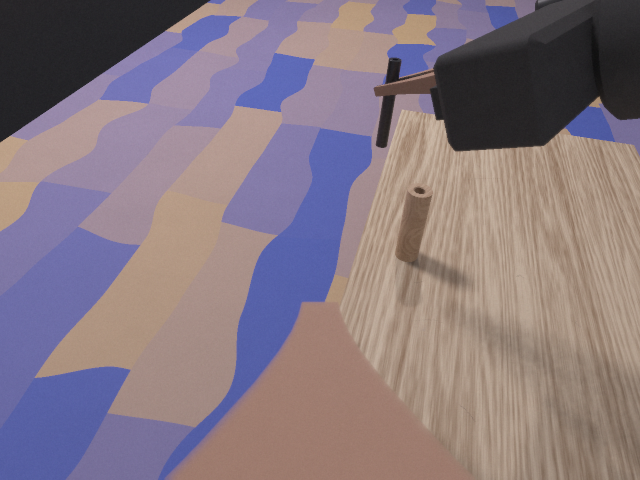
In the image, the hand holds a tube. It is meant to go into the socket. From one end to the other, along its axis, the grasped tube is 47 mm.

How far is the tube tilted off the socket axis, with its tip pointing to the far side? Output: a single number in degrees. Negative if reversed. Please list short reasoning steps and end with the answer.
Tip at [381, 145]
30 mm back along its center line: [389, 93]
If it were straight, that would be at [388, 93]
The difference has a component of 0.8 px to the far side
At about 0.78 px/mm, that's 0.8 / 0.78 = 1.0 mm
Its rear end leans asin(1.0 / 30) = 2° that way, so its tip points to the near side
So: -2

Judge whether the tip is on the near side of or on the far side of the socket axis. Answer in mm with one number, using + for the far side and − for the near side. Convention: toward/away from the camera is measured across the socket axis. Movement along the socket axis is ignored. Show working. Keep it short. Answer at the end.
Tip at [381, 145], socket at [420, 190]
Gap along the axis ≈ 35.7 mm
Pushed straight in, it lands at [374, 197]
Its miss has a component of 14.3 px to the near side
Scale that way ≈ 0.91 px/mm
Offset = 14.3 / 0.91 = 15.7 mm
So: -15.7
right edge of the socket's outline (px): [425, 191]
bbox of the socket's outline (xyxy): [414, 187, 425, 193]
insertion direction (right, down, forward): [-0.04, 0.76, 0.65]
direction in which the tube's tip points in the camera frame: [-0.07, 0.78, 0.62]
